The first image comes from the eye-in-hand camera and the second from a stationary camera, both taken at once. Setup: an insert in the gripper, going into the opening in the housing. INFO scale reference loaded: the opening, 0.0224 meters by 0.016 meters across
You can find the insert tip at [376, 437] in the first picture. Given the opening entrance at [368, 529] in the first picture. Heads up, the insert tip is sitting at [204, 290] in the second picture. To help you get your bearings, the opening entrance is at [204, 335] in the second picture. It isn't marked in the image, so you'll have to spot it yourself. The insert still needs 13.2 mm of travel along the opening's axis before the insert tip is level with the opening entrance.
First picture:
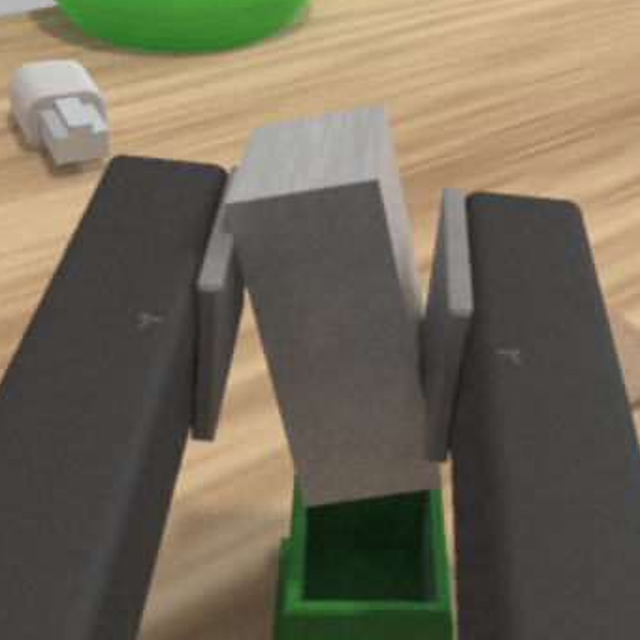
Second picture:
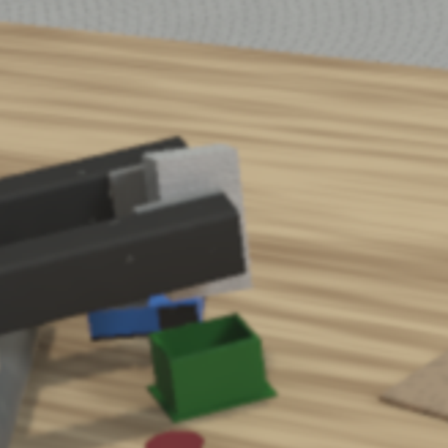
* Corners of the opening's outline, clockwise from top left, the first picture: [306, 466], [428, 468], [438, 602], [298, 600]
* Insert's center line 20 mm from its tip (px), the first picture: [342, 291]
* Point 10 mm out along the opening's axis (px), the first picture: [371, 466]
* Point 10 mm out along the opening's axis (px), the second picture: [200, 302]
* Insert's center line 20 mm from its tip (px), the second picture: [196, 216]
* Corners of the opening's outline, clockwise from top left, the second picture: [155, 334], [233, 314], [253, 337], [174, 357]
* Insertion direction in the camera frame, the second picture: [0.11, 0.93, 0.34]
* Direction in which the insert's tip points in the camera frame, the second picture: [0.10, 0.99, 0.11]
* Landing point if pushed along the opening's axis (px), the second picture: [210, 335]
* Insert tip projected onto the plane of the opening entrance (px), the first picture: [372, 521]

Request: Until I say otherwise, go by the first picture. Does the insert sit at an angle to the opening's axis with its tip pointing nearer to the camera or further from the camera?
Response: Nearer

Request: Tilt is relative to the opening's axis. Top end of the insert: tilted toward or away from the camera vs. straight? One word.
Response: away

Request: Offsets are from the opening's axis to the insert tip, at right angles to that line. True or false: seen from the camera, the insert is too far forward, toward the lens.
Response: False

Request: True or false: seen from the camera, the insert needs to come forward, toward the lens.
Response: True

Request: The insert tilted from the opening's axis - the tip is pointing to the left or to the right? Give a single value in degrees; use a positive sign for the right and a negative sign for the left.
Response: 13

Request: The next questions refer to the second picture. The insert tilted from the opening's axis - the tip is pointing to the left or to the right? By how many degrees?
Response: Left, 1°

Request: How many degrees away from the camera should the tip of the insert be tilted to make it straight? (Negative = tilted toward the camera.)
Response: 14°

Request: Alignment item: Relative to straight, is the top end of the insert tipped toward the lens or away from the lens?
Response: The top end is tipped 14° away from the lens.
